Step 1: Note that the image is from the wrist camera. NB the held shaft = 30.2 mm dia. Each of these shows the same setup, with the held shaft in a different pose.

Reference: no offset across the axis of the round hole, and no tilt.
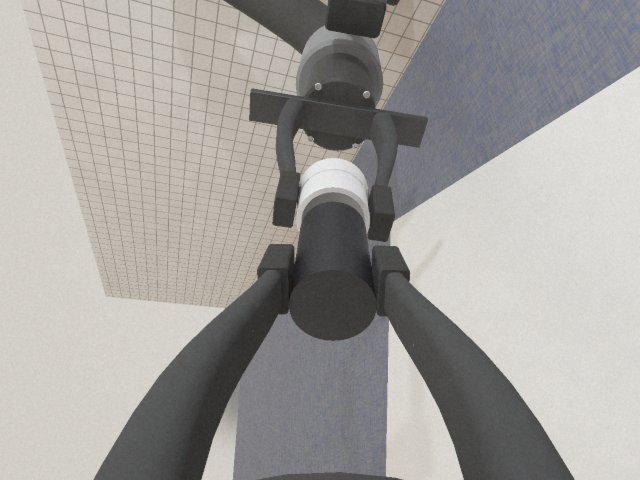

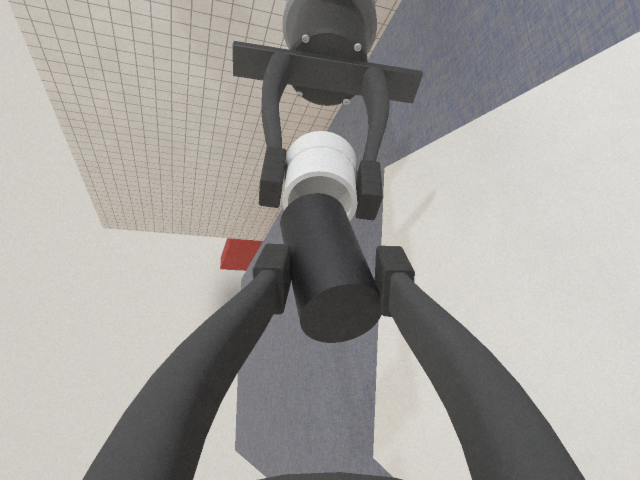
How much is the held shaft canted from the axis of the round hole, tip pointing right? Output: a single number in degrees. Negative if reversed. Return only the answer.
-12
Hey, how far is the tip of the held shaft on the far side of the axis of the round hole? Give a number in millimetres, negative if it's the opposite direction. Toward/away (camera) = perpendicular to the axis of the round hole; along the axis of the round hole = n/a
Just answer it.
+0.5
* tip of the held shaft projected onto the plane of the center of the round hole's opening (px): [314, 204]

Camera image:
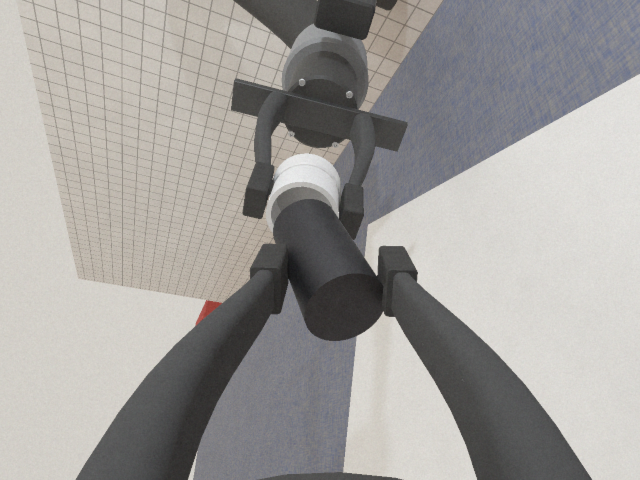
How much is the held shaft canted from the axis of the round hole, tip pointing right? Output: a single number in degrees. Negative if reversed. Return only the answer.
-18
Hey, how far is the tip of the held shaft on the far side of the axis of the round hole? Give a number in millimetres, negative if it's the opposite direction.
-1.0
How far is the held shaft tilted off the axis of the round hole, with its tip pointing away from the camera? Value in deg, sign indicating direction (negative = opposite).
-1
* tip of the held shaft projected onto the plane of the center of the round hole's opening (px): [307, 214]

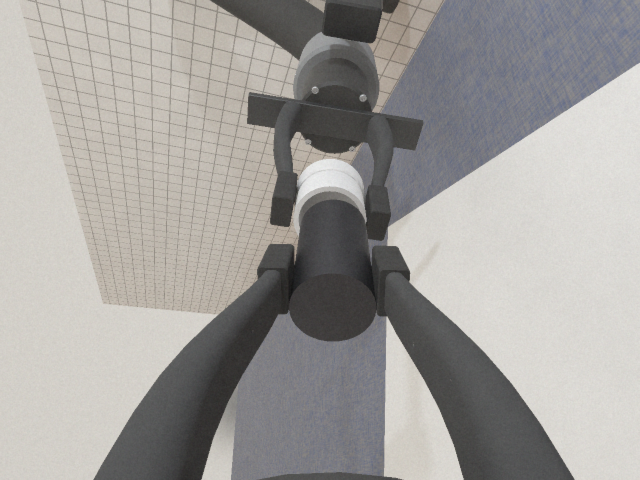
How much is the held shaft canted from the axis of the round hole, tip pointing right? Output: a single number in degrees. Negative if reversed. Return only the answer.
0
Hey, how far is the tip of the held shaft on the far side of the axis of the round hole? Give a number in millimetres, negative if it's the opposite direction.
-1.8
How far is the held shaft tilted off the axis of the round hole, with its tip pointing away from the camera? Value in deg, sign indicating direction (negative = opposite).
-3
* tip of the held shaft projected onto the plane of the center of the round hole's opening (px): [333, 217]

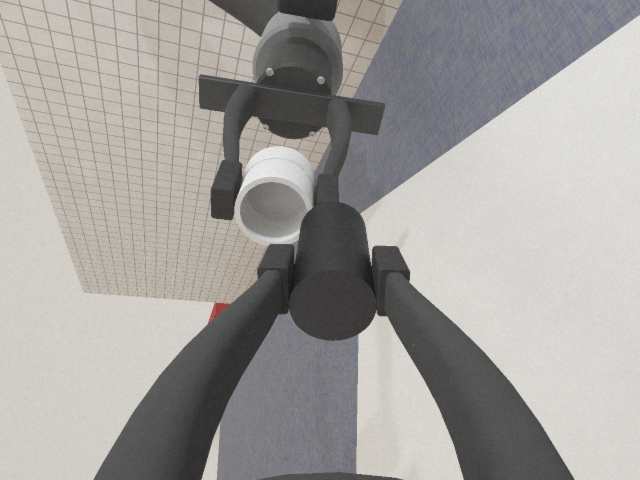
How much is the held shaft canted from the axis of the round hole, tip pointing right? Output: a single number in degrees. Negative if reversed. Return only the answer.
+2
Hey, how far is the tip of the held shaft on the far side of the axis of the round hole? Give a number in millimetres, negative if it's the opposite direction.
+5.9
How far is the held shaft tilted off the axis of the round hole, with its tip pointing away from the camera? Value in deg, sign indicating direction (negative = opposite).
+1
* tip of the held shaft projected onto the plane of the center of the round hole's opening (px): [332, 228]

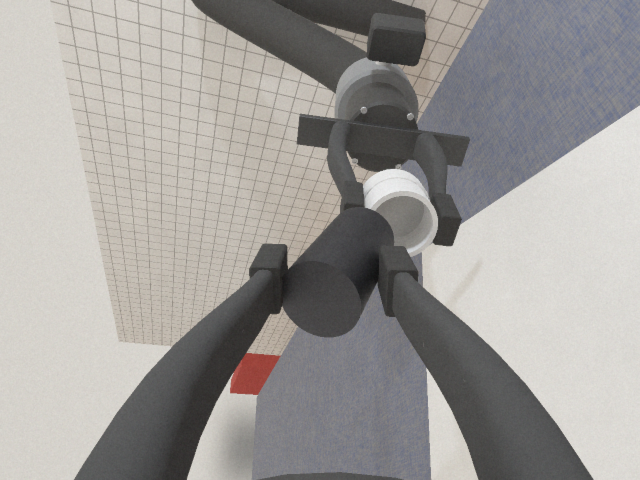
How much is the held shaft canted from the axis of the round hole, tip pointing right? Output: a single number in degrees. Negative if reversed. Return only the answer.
+18
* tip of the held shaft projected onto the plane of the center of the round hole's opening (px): [359, 225]

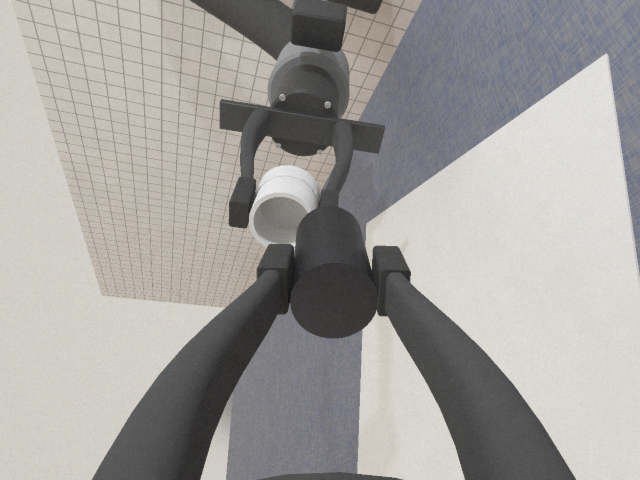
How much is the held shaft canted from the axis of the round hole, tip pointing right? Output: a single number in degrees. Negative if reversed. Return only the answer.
-2
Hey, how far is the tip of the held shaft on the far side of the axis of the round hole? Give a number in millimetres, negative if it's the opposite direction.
-11.9
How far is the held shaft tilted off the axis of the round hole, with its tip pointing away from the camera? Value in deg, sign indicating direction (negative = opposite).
+5
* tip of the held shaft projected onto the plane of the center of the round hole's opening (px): [329, 209]

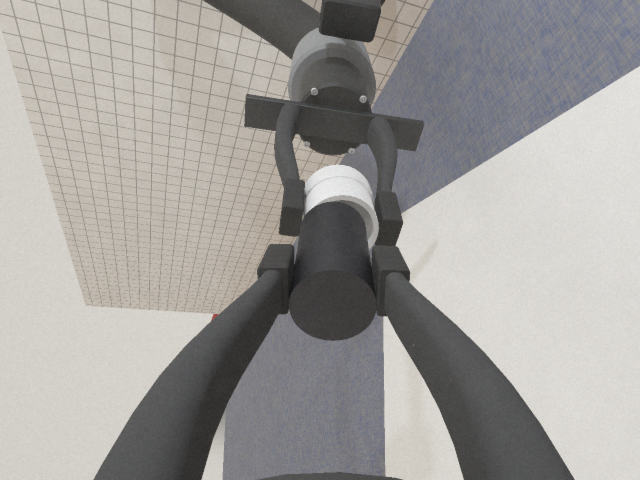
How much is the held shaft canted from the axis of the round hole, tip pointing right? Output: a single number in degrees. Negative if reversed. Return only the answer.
+3
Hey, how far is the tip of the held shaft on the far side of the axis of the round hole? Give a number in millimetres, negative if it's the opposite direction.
-2.8
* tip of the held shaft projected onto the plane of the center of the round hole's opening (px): [332, 225]
